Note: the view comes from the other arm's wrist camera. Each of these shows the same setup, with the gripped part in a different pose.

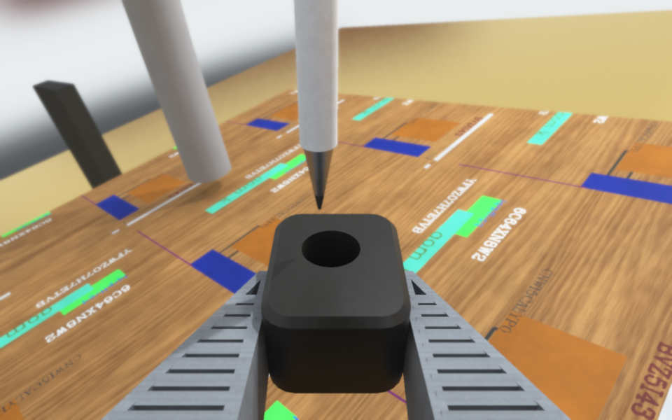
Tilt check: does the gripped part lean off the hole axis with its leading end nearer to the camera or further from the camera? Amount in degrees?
0°
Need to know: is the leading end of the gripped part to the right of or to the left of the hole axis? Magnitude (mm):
2.7 mm left
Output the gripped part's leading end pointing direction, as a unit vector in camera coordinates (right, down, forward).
[-0.01, 0.83, 0.55]

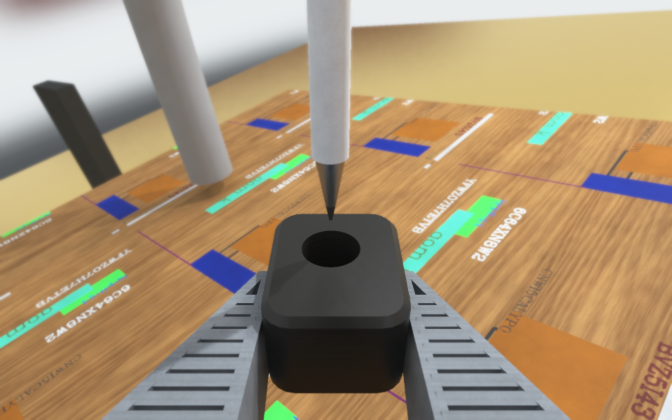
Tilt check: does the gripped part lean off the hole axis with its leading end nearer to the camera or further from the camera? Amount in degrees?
0°
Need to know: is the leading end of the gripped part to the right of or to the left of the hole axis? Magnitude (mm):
0.0 mm
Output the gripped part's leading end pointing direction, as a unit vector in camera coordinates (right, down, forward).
[0.00, 0.83, 0.55]

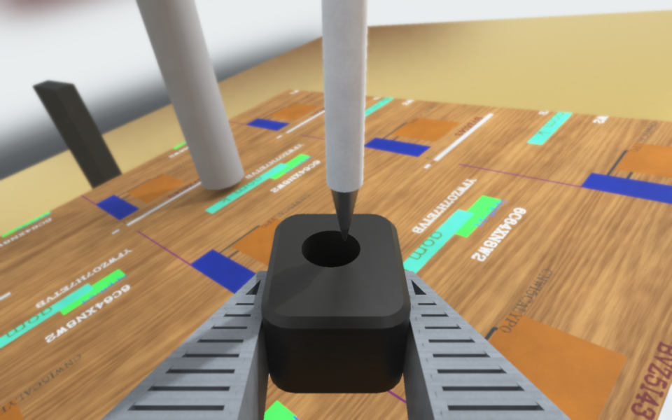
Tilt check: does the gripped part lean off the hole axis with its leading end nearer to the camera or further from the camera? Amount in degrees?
3° further
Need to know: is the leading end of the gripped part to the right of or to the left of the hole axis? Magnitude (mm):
3.5 mm right
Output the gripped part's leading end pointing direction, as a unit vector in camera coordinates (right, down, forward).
[0.01, 0.80, 0.60]

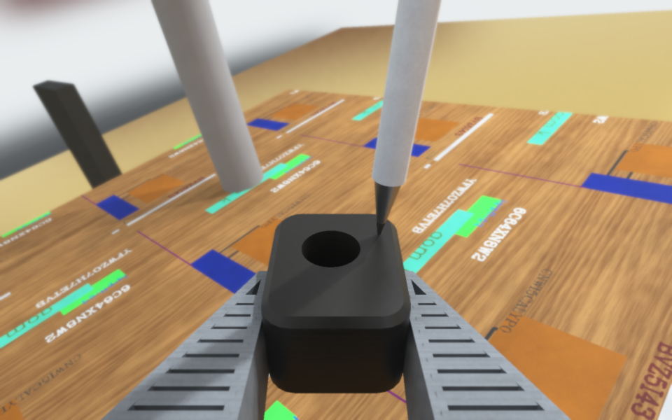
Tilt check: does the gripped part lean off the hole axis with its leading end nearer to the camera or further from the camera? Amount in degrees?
0°
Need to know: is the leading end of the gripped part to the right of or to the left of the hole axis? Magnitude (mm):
12.4 mm right
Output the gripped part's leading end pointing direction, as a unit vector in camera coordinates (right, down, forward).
[-0.09, 0.83, 0.56]

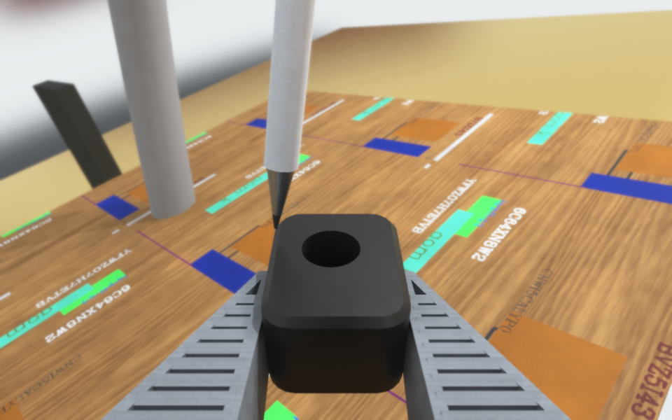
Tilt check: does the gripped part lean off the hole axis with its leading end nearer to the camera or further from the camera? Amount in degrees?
7° nearer
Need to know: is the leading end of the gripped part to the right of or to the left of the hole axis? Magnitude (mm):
14.1 mm left
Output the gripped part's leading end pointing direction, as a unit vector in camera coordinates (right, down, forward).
[-0.13, 0.89, 0.43]

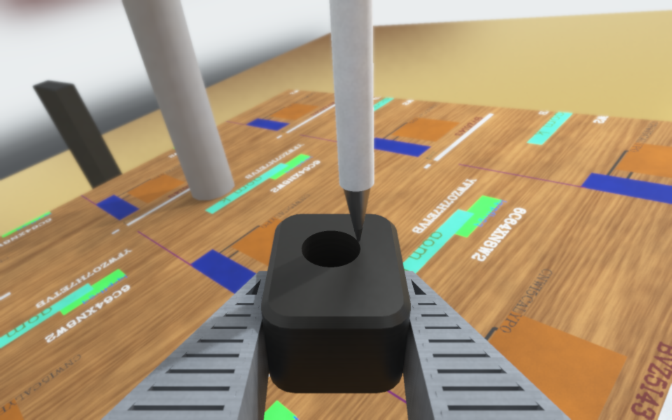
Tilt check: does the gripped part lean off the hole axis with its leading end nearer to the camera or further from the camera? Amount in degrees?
0°
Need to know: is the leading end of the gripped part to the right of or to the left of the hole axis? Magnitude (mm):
7.2 mm right
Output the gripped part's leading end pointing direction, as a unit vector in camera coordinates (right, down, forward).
[0.05, 0.84, 0.54]

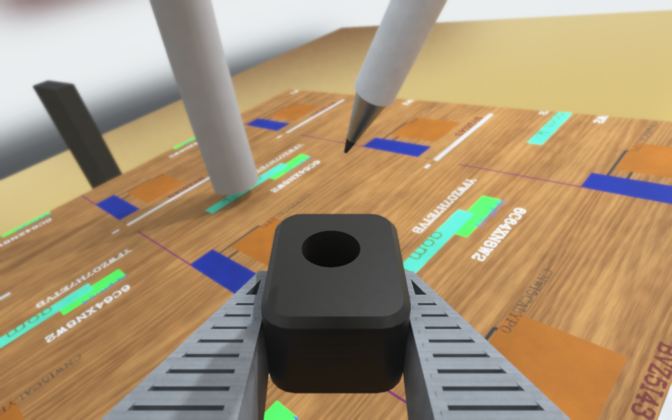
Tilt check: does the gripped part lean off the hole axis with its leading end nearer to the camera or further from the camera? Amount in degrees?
19° further
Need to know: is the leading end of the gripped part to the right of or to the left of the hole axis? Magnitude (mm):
3.5 mm right
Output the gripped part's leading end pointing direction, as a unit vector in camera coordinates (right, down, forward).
[-0.31, 0.58, 0.75]

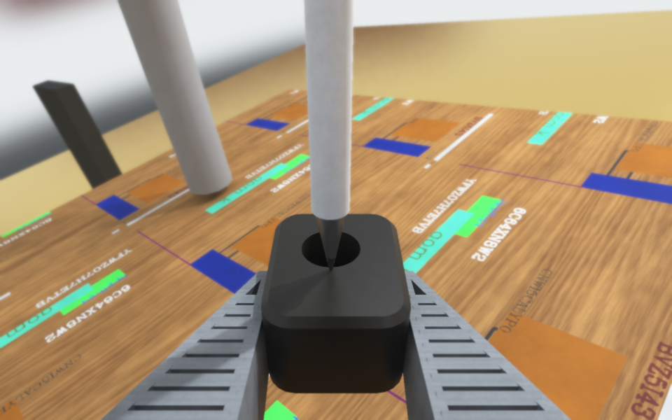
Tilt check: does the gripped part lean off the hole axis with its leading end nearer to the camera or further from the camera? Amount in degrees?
0°
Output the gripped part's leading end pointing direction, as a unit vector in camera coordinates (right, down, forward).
[0.00, 0.83, 0.55]
